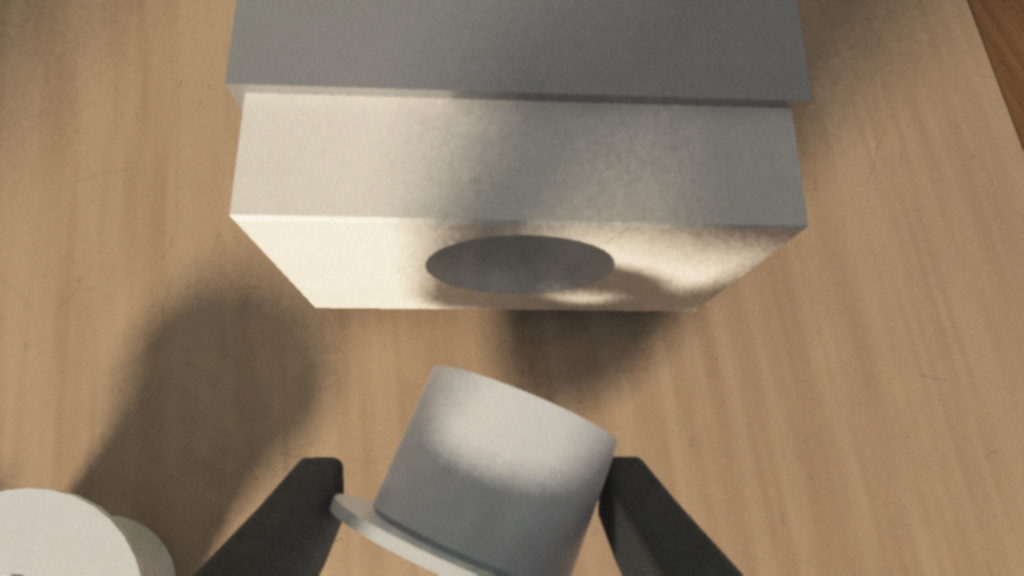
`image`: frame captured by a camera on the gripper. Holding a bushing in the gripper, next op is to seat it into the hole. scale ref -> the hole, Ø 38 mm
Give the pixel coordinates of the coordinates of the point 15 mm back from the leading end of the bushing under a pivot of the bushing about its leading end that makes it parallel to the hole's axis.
(524, 488)
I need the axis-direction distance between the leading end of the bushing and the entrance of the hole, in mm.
27
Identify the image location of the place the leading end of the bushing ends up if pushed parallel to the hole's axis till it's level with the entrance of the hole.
(522, 269)
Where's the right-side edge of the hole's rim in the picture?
(614, 267)
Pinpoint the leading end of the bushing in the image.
(523, 406)
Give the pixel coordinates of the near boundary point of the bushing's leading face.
(524, 391)
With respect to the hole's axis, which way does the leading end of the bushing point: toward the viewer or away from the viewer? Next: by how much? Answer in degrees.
2 deg away
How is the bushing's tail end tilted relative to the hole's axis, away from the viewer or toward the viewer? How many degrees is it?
2 deg toward
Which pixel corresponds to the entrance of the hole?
(520, 268)
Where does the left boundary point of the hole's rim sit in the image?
(426, 269)
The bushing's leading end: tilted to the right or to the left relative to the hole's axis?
right
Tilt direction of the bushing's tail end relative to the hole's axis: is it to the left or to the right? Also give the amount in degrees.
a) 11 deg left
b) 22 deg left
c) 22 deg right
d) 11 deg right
b
